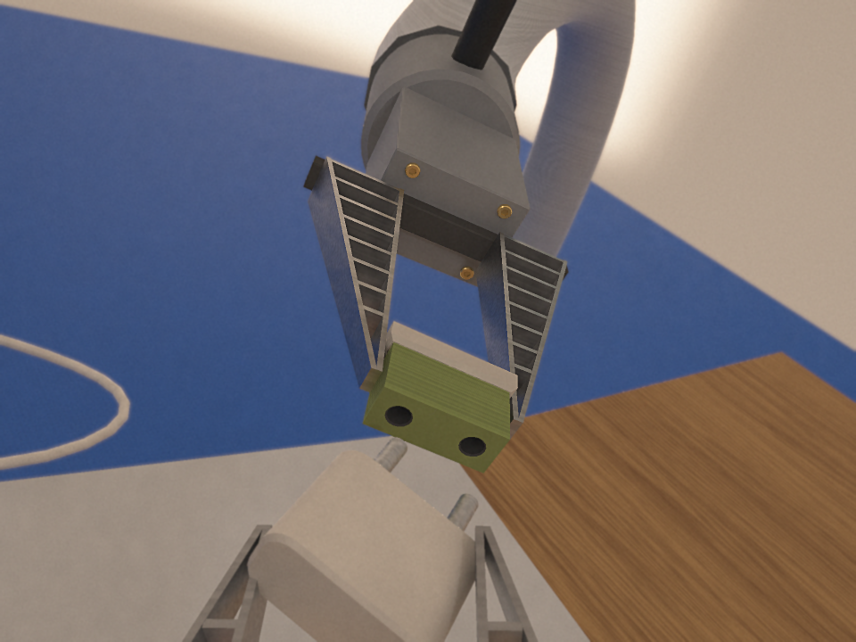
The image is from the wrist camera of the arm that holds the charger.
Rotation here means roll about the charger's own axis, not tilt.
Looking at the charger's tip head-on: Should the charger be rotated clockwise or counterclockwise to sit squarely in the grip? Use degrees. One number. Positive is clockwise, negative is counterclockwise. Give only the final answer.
31.5
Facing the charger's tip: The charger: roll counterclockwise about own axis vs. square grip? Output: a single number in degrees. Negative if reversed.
31.5
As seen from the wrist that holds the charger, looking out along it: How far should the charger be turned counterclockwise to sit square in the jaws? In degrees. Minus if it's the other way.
31.5
